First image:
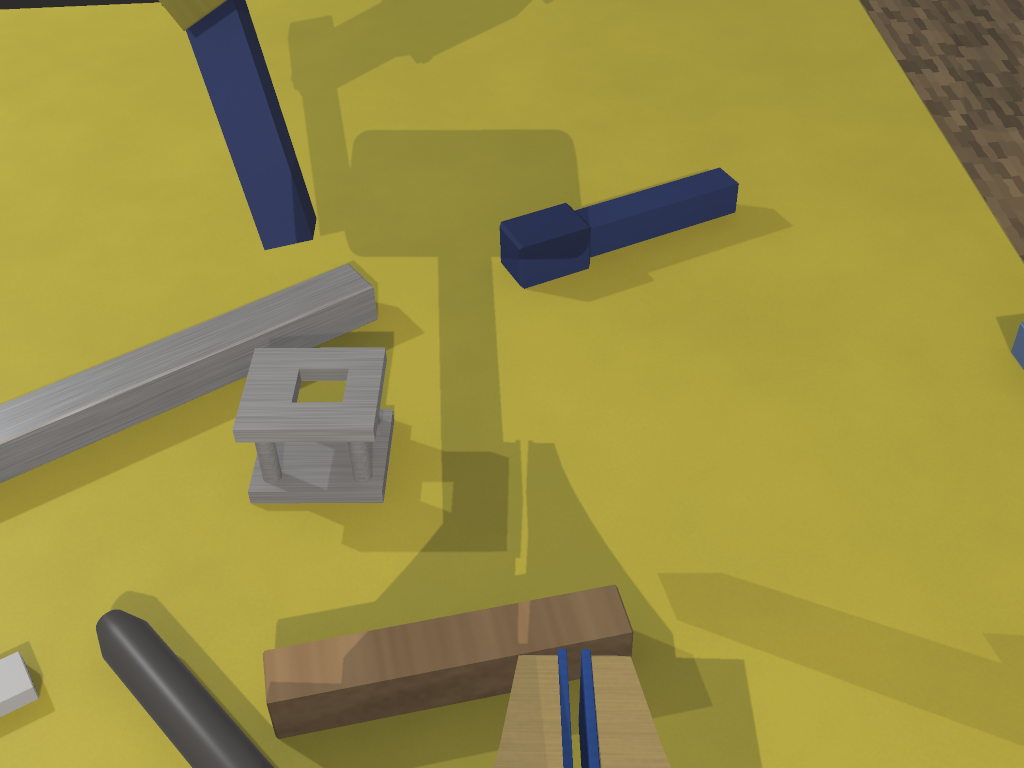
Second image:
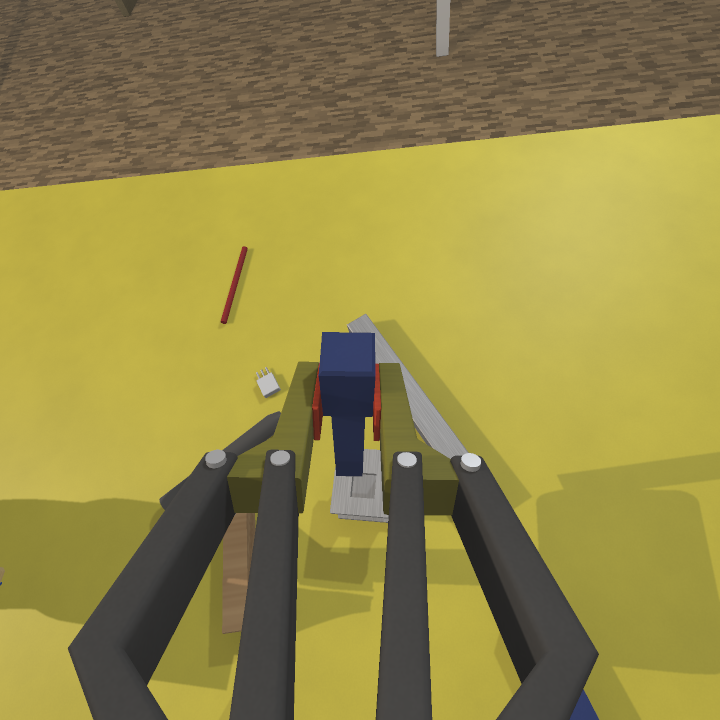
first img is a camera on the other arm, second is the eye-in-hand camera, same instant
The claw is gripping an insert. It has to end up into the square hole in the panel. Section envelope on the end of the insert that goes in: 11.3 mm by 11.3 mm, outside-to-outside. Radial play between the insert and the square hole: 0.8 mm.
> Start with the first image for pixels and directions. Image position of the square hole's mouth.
(320, 385)
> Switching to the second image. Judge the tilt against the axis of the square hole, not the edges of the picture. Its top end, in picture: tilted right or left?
right
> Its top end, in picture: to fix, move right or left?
left
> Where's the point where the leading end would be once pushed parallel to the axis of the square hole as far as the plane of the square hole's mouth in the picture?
(364, 483)
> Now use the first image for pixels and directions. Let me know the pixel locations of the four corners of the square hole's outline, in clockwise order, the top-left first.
(299, 368), (348, 368), (342, 402), (291, 402)
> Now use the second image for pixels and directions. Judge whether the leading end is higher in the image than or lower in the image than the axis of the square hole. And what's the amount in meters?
Higher, 0.0008 m
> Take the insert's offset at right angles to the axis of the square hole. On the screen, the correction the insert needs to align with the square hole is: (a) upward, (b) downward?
(b) downward
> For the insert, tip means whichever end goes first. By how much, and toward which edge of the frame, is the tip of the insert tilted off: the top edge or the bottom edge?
9.7° toward the bottom edge
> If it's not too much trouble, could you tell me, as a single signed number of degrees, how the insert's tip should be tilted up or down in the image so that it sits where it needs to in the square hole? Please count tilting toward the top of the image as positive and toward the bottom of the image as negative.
+9.7°
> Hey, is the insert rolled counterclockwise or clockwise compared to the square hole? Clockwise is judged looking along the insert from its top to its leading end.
Counterclockwise
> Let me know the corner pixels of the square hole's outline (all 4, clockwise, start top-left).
(352, 472), (376, 473), (374, 498), (350, 496)
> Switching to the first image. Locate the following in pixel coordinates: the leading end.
(291, 234)
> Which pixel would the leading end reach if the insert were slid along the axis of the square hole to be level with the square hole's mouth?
(317, 384)
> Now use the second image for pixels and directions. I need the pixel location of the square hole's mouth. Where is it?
(363, 485)
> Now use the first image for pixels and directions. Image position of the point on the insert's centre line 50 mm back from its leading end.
(218, 21)
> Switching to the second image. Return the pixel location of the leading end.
(349, 463)
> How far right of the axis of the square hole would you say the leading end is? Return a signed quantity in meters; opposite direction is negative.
0.0004
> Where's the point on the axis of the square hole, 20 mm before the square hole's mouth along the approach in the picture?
(357, 477)
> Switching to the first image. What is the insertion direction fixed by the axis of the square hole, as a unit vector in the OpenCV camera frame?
[0.02, 0.75, 0.66]
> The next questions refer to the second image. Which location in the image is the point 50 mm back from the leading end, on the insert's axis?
(348, 406)
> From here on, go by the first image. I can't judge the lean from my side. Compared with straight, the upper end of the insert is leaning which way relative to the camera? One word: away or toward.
away
